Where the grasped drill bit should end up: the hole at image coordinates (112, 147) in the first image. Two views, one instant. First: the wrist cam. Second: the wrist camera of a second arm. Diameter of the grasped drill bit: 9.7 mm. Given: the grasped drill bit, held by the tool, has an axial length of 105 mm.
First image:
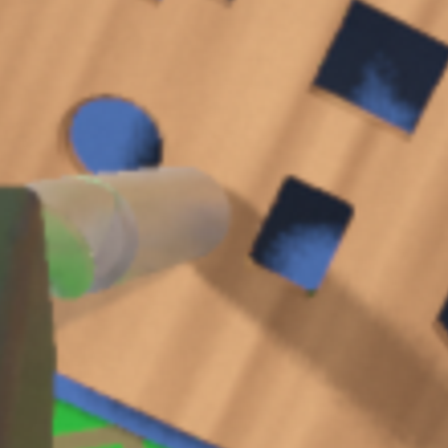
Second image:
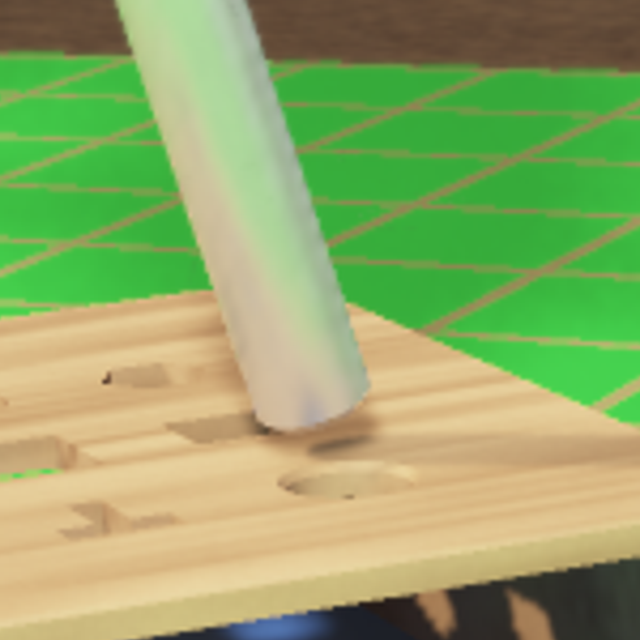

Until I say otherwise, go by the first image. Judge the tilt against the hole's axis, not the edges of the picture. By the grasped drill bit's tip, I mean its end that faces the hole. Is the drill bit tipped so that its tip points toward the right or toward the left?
Its tip points toward the left.

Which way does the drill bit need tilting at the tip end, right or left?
Right

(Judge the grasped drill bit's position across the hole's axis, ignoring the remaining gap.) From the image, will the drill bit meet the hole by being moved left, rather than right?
Yes

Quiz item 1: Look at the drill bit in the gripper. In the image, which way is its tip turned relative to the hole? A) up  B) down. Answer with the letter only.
B

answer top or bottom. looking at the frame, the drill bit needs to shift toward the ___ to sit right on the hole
top

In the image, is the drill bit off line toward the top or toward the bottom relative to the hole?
Toward the bottom
